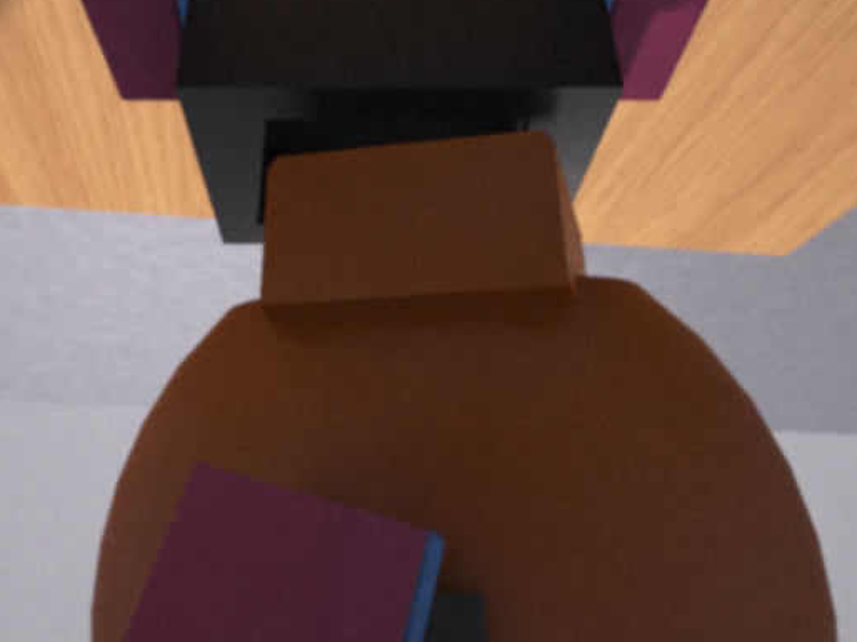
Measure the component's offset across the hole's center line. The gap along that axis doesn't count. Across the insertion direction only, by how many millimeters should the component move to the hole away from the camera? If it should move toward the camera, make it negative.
+5 mm

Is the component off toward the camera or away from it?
toward

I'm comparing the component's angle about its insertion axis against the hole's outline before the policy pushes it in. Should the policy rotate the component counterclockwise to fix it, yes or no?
No.

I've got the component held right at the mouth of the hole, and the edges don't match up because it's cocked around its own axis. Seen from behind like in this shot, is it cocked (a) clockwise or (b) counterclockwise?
b

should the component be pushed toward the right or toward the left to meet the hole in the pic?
toward the left

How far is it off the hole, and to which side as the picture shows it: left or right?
3 mm to the right

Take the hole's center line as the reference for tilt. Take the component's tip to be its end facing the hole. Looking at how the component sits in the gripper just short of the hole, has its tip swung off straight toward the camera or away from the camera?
Its tip has swung 5° toward the camera.

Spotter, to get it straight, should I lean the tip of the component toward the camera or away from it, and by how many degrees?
Away from the camera, 5°
